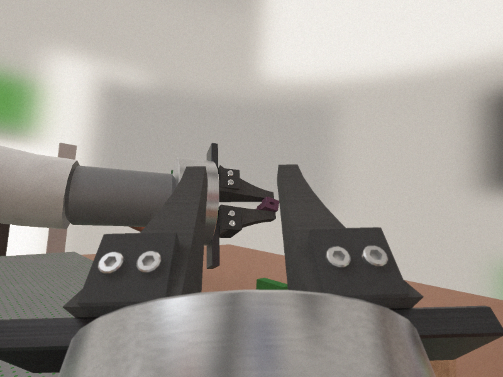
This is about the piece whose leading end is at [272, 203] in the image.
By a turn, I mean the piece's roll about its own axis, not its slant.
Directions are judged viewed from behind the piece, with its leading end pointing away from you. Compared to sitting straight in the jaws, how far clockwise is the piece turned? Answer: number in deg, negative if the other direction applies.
-16

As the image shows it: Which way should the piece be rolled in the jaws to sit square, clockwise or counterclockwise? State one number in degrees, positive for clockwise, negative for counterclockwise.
-16

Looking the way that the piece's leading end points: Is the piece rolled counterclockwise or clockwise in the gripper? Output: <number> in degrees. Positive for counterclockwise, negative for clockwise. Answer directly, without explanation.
+16
